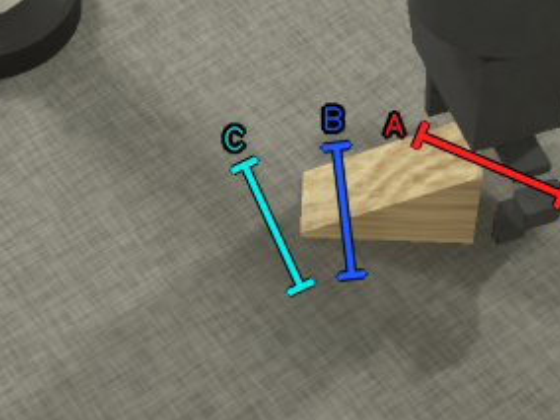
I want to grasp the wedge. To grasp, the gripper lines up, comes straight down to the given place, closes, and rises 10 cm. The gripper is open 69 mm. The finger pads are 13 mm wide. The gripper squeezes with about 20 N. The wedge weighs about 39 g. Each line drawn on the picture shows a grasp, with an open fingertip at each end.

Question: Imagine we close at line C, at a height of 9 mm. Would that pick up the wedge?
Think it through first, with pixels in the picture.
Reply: Open fingertips: (244, 165) and (300, 287)
Way in: clear.
Between the pads: nothing. They close 14 mm to the side of it.
Answer: No.
